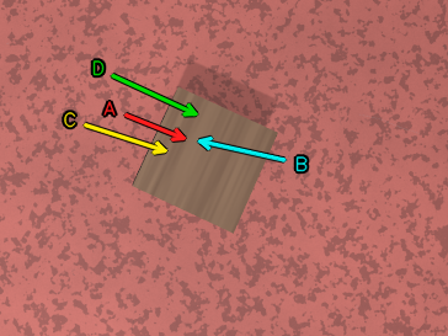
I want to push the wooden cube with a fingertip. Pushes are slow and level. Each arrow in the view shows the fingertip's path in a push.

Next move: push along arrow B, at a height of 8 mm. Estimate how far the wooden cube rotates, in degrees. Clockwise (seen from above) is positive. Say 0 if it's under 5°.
-38
